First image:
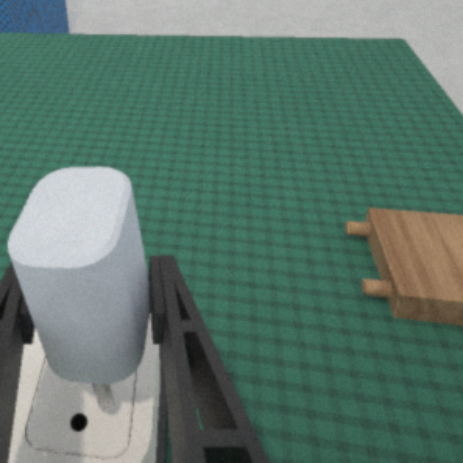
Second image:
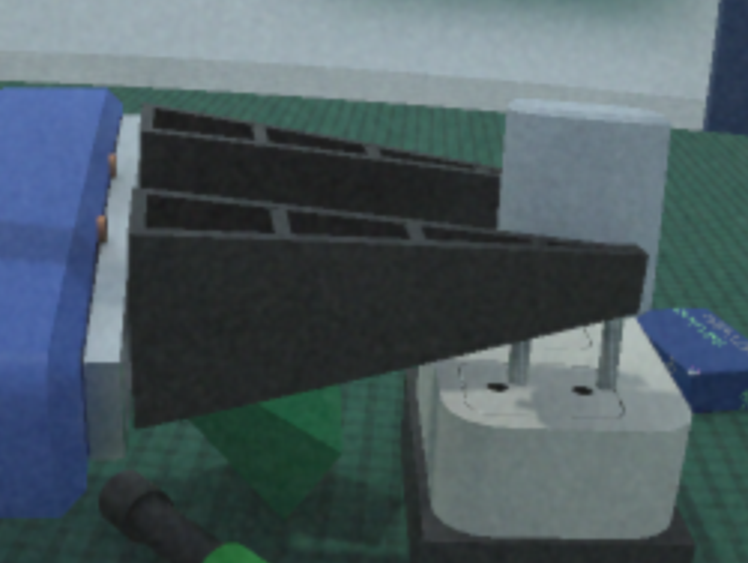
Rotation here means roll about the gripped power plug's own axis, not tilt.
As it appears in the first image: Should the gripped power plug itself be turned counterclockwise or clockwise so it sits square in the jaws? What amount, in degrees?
Counterclockwise, 12 degrees
